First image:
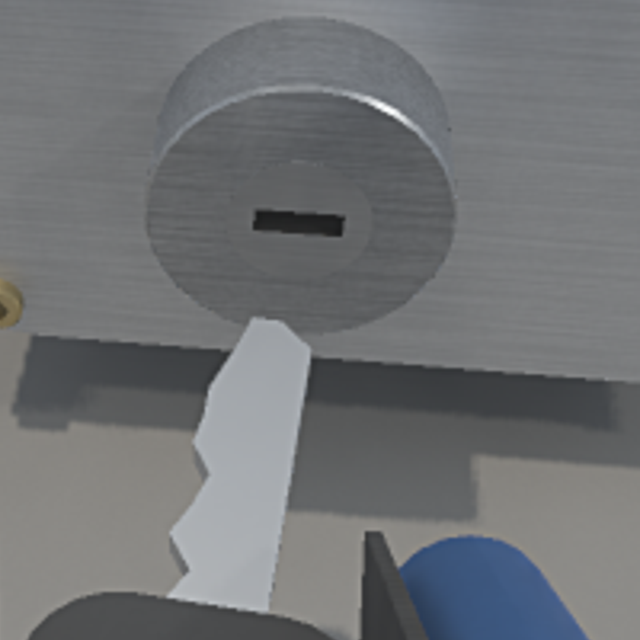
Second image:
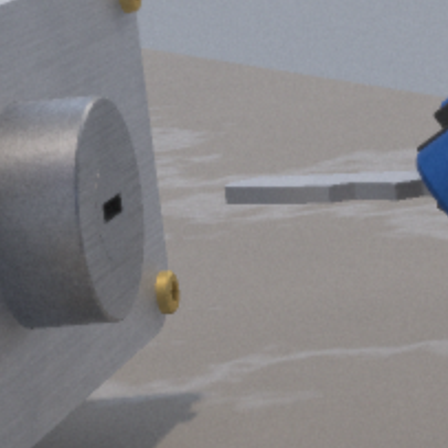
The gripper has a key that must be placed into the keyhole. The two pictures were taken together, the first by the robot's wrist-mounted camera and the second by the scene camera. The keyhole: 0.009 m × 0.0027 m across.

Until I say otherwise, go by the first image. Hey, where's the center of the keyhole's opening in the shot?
[298, 223]

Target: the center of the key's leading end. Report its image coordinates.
[266, 328]

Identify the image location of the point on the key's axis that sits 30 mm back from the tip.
[209, 609]

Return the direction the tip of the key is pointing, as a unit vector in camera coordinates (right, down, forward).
[0.18, -0.72, 0.68]

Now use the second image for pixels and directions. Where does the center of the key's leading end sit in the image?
[228, 193]

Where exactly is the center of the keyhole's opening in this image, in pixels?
[112, 208]

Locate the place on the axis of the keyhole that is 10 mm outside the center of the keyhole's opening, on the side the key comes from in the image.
[183, 202]

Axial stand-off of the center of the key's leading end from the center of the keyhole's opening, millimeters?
17.1 mm

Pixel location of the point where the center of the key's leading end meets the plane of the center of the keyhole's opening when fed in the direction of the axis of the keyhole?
[106, 203]

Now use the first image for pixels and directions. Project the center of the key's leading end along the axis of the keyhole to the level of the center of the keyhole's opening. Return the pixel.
[274, 211]

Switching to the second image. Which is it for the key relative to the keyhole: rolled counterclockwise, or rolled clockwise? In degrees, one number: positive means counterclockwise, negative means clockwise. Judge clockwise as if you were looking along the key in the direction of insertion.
0.7

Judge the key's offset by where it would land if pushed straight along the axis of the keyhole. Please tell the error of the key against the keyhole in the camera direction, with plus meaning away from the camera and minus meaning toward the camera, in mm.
-2.7 mm

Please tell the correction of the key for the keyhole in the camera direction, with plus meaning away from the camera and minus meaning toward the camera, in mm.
+2.7 mm

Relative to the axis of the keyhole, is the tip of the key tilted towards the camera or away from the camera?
away

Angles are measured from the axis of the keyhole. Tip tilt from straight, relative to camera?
4.9° away from the camera.

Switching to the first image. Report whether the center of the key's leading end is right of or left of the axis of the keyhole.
left

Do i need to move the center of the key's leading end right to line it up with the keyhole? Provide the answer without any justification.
yes
